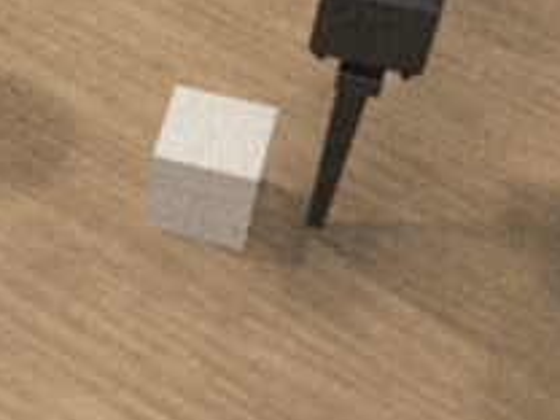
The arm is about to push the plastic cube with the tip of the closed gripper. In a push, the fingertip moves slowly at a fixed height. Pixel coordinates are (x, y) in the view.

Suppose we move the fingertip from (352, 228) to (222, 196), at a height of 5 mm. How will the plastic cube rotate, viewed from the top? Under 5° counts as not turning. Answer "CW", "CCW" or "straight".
straight

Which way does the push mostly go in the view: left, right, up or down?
left
